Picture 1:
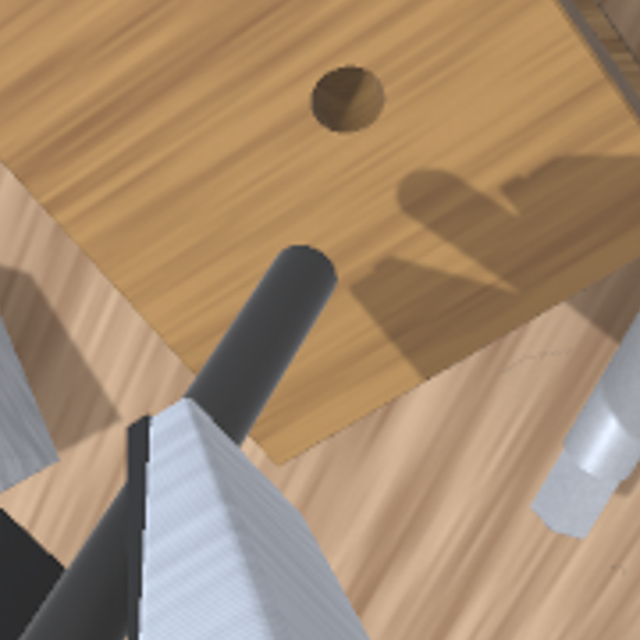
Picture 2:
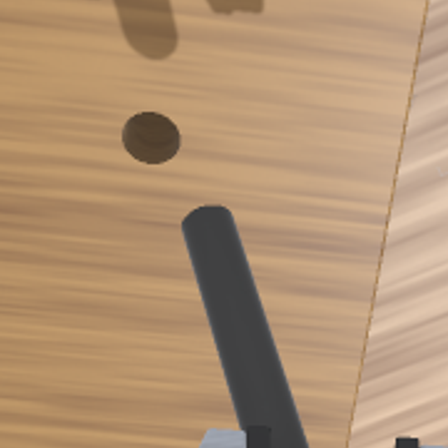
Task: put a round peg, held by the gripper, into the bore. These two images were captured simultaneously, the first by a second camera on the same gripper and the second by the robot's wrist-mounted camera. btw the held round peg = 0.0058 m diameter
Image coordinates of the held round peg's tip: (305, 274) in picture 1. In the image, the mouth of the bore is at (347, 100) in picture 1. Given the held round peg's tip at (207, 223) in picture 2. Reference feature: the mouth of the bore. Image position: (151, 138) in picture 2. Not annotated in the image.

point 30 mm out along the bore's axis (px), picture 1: (384, 264)

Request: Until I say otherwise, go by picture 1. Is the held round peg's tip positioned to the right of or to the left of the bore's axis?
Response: left

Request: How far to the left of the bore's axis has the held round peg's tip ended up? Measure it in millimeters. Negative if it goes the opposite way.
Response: 6.6
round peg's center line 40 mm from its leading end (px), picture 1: (128, 552)
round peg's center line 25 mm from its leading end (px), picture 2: (264, 406)
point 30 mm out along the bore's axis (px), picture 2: (121, 272)

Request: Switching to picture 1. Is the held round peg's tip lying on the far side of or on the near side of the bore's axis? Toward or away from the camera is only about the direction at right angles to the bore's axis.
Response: far side
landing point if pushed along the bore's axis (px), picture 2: (219, 133)

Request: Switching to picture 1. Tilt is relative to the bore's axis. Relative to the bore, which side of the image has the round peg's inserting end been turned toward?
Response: Right

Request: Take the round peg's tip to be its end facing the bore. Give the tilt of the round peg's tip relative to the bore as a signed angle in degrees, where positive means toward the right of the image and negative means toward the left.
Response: +22°
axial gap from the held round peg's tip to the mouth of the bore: 21.4 mm

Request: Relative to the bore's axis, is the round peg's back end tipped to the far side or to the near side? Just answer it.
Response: near side

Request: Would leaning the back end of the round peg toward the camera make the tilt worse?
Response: Yes
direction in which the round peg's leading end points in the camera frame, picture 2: [-0.30, -0.77, 0.57]
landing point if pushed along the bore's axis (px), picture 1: (287, 157)
